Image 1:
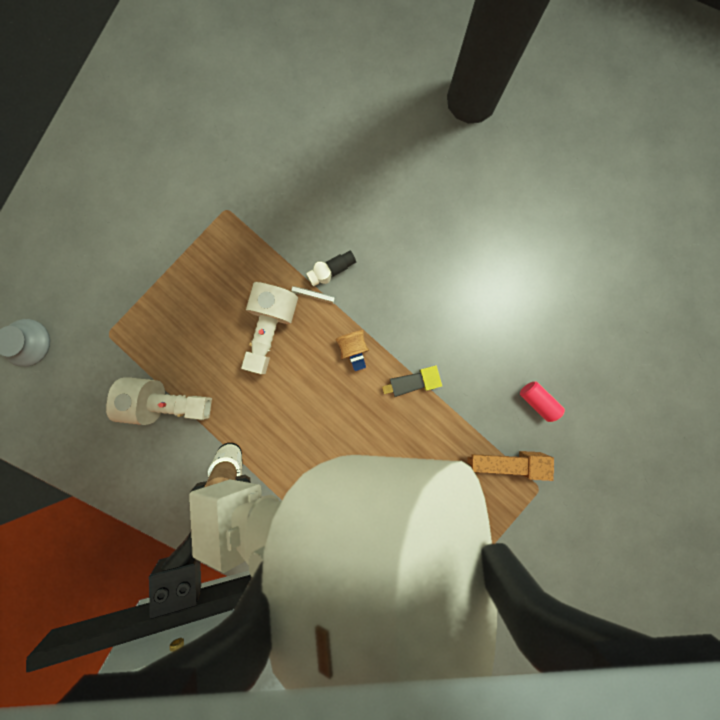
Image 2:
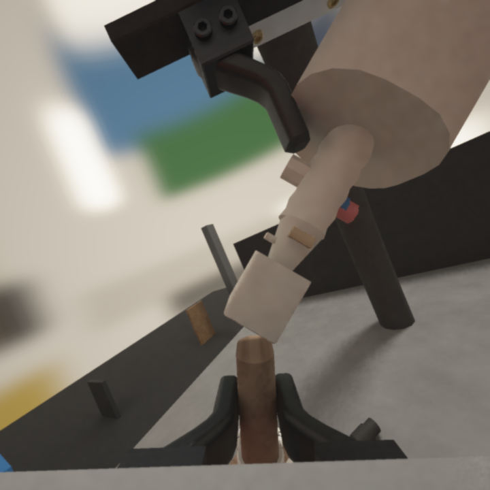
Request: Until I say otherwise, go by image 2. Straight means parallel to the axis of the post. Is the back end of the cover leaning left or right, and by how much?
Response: Right, 33°

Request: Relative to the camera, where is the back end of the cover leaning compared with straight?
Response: Away from the camera

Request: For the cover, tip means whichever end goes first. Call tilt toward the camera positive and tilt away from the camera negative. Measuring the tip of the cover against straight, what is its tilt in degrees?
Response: +2°

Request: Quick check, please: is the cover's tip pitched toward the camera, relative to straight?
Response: Yes

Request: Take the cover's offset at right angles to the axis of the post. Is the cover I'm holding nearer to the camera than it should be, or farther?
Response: It's nearer than it should be.

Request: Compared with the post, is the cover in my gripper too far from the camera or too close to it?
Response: It's too close to the camera.

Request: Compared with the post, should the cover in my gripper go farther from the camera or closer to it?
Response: It should go farther from the camera.

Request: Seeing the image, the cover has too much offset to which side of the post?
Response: The left
